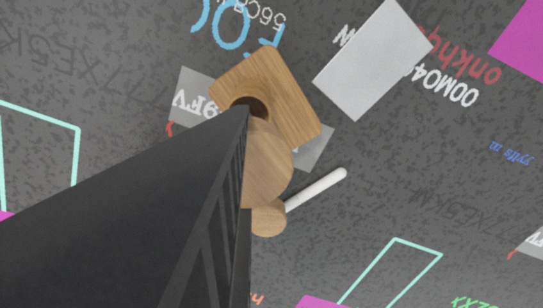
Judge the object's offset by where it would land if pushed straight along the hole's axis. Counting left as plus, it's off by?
4.8 mm
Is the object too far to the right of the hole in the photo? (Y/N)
N
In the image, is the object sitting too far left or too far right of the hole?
Left
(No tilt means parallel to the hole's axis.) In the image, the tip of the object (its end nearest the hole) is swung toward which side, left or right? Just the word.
left
